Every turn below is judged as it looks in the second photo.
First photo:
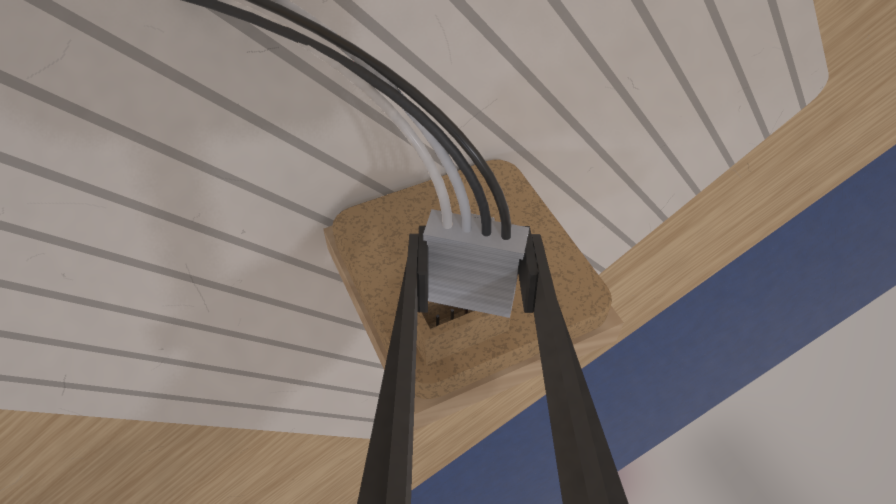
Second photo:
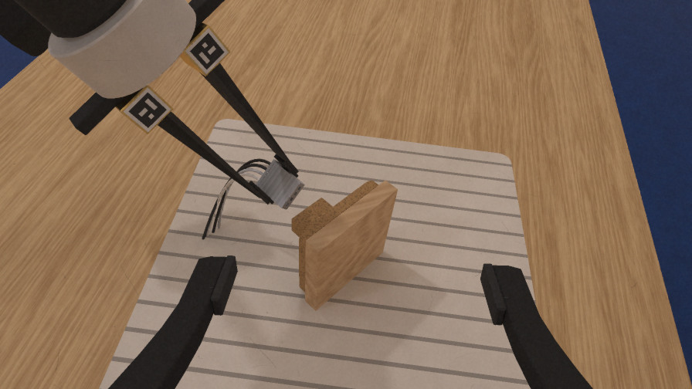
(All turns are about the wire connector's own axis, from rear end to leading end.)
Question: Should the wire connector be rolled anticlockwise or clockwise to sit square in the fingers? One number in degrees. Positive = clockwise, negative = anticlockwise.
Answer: +14
